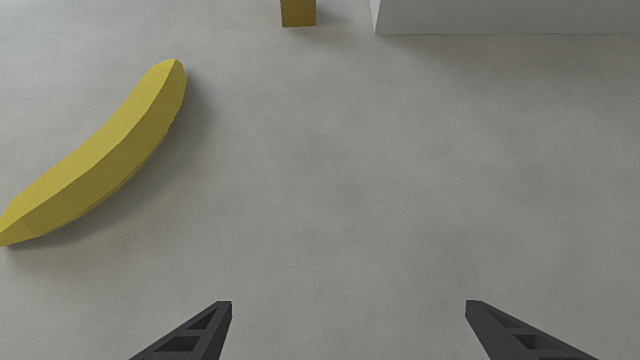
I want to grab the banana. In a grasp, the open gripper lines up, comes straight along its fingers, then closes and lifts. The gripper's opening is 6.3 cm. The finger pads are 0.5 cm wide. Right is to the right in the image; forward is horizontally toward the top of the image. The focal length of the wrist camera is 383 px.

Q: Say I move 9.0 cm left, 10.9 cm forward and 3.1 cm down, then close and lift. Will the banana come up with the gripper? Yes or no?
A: No

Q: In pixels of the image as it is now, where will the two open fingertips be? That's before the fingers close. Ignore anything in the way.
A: [78, 80] and [212, 81]

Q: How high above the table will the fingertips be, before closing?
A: 3.0 cm
